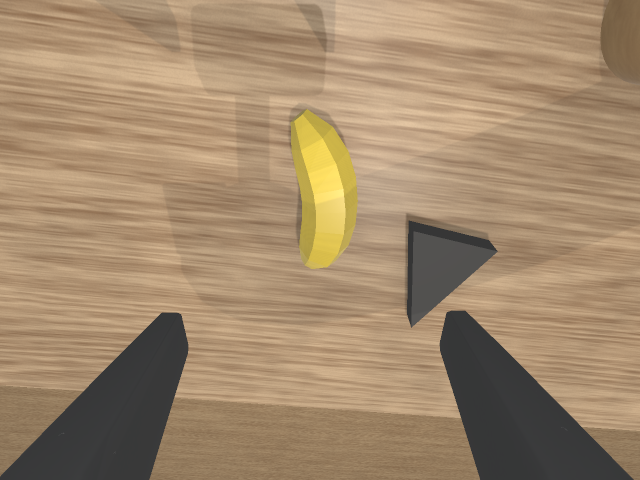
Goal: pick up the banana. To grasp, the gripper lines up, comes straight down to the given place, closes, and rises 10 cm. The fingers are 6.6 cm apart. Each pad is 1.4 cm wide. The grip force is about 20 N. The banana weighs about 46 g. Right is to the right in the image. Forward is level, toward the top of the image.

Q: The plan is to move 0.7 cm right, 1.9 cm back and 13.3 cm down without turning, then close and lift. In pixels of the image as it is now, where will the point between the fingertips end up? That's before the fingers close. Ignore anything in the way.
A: (325, 191)

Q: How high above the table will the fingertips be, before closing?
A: 0.7 cm

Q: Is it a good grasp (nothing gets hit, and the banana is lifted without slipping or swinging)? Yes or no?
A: Yes

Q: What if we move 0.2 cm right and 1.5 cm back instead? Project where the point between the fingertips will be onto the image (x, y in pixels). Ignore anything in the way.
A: (323, 370)

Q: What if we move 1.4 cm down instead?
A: (314, 296)
